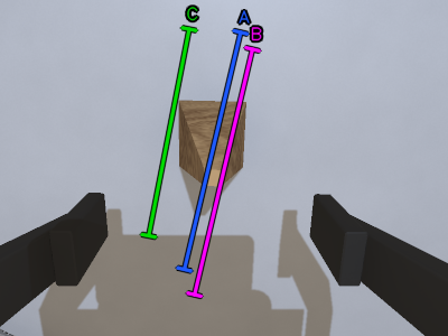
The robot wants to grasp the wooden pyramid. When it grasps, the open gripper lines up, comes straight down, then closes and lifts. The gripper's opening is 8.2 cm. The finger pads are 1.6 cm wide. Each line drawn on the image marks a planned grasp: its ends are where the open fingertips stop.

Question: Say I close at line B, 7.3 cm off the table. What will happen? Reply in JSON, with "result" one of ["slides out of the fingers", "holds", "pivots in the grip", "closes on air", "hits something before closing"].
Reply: {"result": "holds"}
